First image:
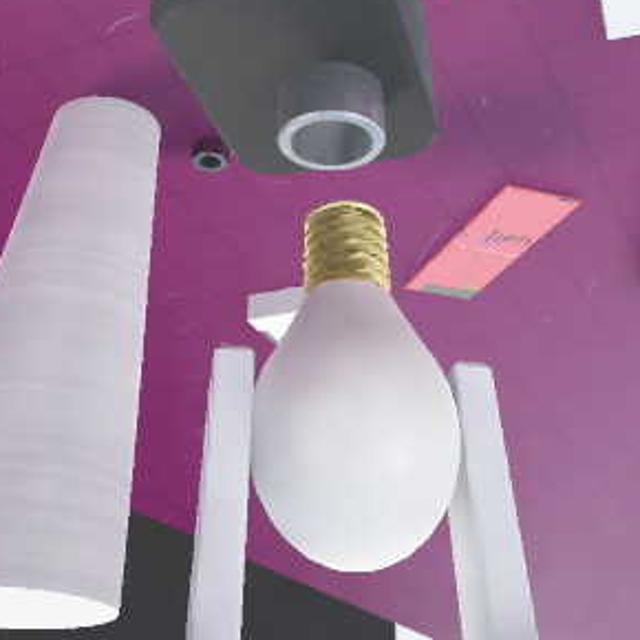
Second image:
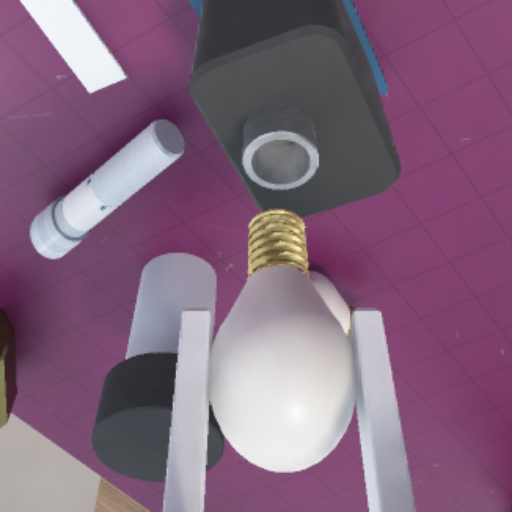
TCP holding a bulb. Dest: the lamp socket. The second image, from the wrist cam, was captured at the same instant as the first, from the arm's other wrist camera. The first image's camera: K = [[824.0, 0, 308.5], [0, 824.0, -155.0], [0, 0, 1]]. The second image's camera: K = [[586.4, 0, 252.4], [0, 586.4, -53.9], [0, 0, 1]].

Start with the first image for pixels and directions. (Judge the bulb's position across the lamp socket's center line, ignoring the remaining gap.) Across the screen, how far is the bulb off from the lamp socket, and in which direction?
2 mm to the right

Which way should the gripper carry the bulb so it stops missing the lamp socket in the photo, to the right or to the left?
It should carry it to the left.

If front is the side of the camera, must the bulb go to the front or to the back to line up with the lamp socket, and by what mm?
To the back, 3 mm.

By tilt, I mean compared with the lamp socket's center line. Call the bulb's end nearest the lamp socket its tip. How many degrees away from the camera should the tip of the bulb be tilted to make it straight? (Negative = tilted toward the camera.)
-8°

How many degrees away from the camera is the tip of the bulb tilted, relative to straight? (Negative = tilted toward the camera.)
8°
